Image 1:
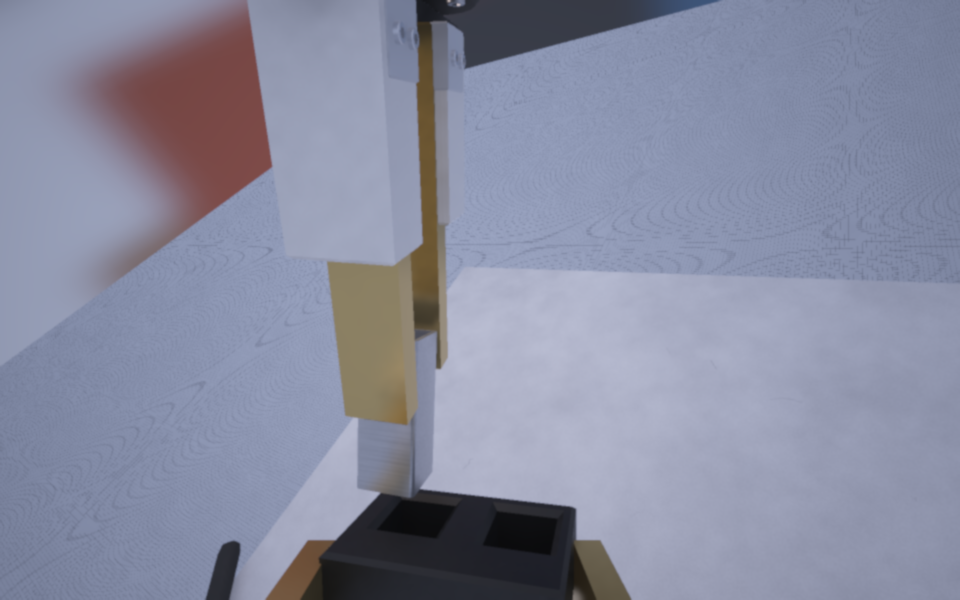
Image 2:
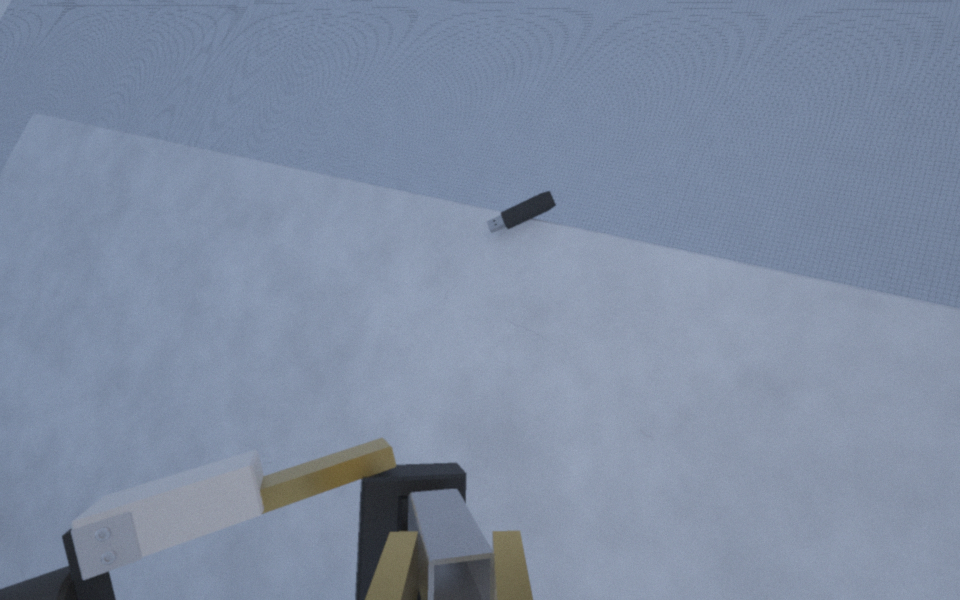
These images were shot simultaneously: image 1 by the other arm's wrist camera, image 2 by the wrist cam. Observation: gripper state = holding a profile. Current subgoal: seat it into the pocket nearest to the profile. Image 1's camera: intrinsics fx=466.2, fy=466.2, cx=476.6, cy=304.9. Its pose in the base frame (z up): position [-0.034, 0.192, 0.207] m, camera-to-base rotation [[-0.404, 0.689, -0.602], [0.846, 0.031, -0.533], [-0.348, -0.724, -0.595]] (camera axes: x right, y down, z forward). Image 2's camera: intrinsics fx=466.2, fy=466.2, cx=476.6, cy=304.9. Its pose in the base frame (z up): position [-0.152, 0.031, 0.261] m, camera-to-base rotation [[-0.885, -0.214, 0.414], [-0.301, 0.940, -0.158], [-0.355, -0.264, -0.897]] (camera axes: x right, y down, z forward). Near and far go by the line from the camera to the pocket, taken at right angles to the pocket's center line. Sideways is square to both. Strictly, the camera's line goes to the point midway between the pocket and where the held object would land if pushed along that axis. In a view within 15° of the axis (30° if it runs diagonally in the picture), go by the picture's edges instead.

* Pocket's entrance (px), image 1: (416,512)
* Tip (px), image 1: (396,478)
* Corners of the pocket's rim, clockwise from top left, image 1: (401,494), (455,500), (434,534), (374,525)
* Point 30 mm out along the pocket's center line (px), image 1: (412,426)
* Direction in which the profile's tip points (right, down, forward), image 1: [-0.04, 0.99, 0.12]
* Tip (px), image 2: (433,515)
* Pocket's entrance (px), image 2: (426,524)
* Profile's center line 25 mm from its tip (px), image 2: (445,547)
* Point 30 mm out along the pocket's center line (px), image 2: (440,556)
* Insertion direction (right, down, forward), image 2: [-0.26, 0.08, 0.96]
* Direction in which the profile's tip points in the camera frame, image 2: [-0.26, 0.01, 0.97]
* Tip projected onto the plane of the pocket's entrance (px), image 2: (429,506)
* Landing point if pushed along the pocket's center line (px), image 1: (397,509)

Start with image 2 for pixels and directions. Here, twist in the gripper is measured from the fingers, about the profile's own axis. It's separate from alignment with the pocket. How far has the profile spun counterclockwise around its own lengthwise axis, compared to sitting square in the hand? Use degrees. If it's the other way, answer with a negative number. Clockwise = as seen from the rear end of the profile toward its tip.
-1.3

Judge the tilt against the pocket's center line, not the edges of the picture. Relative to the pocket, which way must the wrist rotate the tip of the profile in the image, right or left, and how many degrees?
Left, 1.8 degrees

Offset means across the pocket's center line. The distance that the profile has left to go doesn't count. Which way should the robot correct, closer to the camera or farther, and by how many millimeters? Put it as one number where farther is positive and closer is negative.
+6 mm

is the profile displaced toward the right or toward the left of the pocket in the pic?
toward the right

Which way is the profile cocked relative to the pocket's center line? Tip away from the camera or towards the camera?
Towards

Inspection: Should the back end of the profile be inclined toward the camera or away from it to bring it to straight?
The back end should be inclined 3.8° toward the camera.
